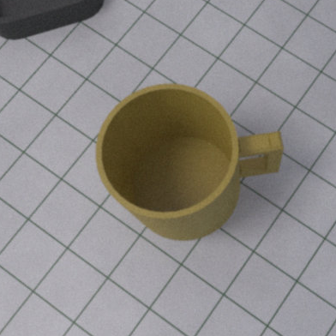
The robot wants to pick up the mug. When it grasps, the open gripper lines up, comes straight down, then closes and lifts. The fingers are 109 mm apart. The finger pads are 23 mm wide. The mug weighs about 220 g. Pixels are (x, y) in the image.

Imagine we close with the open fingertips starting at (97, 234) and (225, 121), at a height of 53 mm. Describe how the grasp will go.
It's held firmly, and lifts cleanly.
